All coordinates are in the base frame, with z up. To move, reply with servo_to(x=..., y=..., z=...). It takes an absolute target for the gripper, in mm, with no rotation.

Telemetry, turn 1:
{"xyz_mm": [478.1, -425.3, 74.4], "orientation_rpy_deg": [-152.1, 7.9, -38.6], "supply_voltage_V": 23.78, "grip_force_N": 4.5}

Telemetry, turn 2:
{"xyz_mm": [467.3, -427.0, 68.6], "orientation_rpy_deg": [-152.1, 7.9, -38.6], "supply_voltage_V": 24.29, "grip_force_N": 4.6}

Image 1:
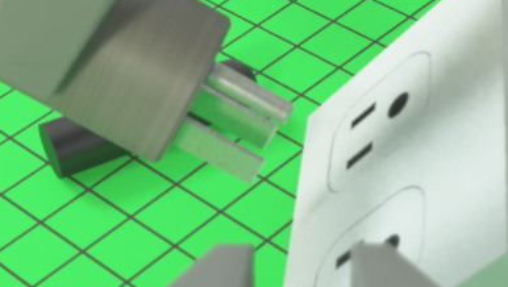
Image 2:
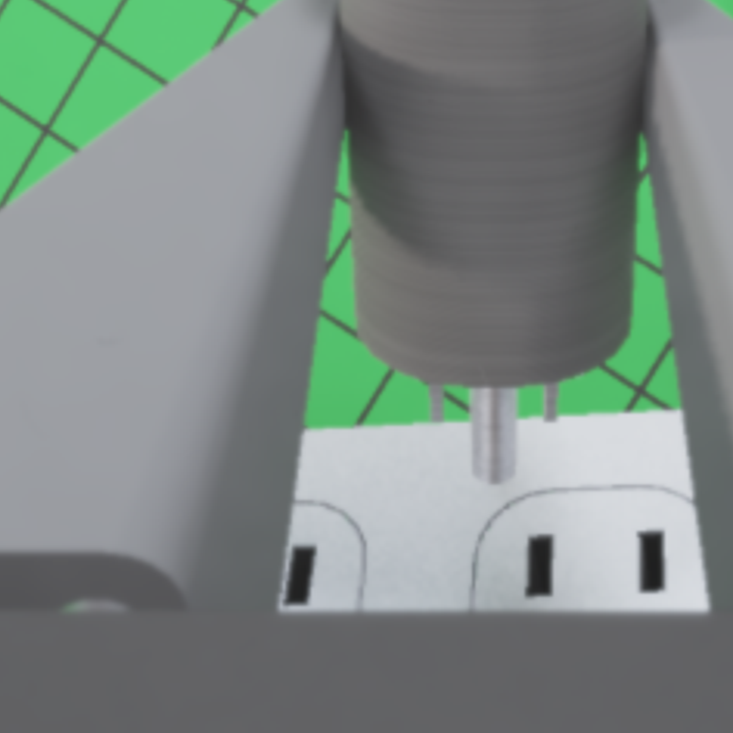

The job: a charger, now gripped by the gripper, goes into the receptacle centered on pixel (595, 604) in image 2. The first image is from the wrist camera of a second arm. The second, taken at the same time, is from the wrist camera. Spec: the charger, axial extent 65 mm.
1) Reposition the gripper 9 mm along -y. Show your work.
Now at [467.3, -427.0, 68.6]
Move by [0.0, -9.0, 0.0]
x: 467.3 + 0.0 = 467.3
y: -427.0 - 9.0 = -436.0
z: 68.6 + 0.0 = 68.6
Answer: servo_to(x=467.3, y=-436.0, z=68.6)
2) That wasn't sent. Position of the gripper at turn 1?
[478.1, -425.3, 74.4]
